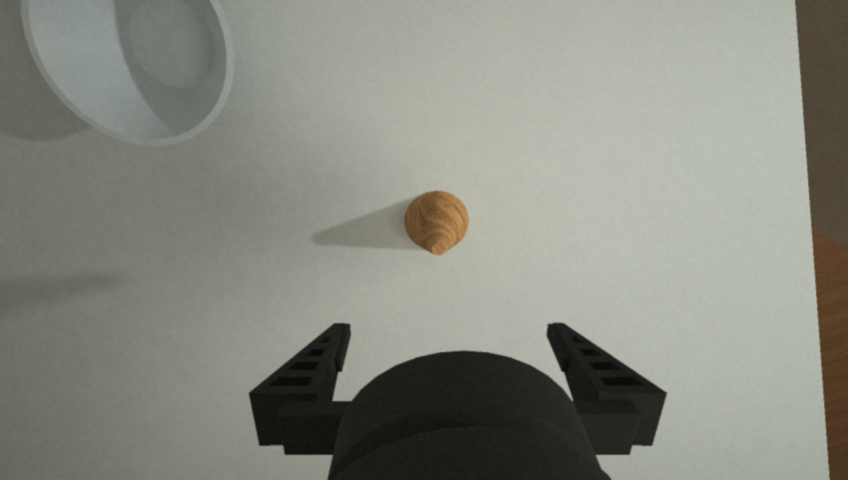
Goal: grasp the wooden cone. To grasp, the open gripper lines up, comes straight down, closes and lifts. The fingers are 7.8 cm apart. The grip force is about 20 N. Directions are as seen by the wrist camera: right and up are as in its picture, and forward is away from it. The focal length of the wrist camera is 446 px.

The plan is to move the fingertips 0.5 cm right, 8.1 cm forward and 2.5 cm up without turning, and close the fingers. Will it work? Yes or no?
No

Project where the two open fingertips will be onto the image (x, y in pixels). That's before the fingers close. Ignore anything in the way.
(383, 258) and (517, 258)
